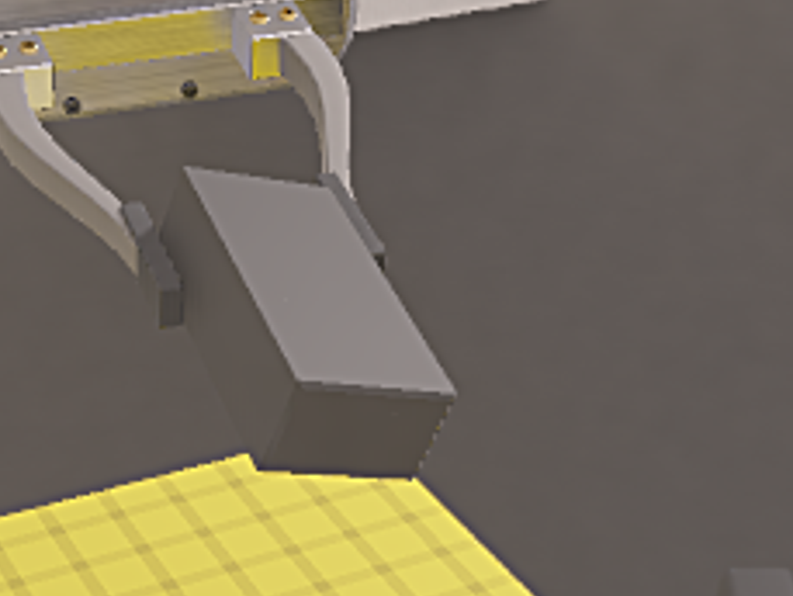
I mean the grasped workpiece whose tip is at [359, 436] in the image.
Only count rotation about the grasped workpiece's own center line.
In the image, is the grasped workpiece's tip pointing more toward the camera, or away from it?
Toward

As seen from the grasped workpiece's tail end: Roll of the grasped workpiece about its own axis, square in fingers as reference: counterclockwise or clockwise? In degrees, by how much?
18° counterclockwise

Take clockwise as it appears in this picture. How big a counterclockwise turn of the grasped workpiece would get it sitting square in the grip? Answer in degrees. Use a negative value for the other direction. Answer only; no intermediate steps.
18
